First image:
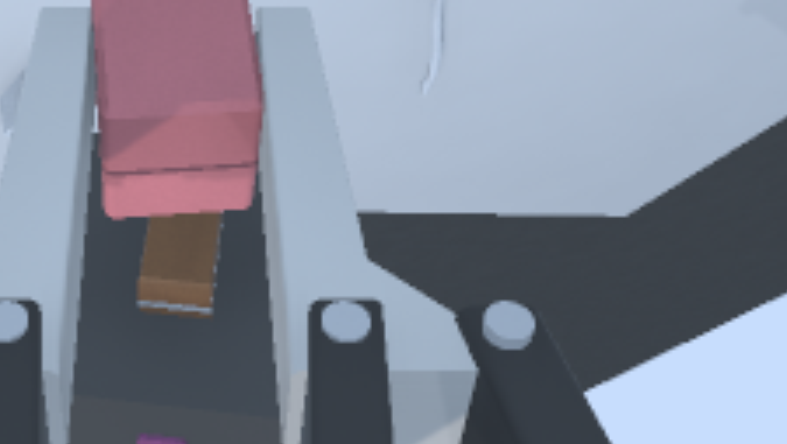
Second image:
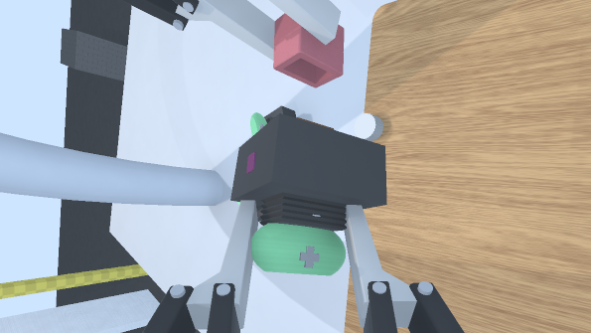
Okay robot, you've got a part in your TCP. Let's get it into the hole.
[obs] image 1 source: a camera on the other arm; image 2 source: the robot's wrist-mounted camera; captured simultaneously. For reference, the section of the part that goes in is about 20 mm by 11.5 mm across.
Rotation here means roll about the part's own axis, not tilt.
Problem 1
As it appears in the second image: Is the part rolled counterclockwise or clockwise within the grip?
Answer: Clockwise
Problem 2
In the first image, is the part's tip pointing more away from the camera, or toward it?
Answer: Toward
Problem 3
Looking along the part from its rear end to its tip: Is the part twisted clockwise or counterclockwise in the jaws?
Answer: Clockwise
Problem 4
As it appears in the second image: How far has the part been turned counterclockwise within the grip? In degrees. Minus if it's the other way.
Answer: -29
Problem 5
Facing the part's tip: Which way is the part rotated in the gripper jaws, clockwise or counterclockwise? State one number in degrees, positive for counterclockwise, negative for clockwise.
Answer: 29
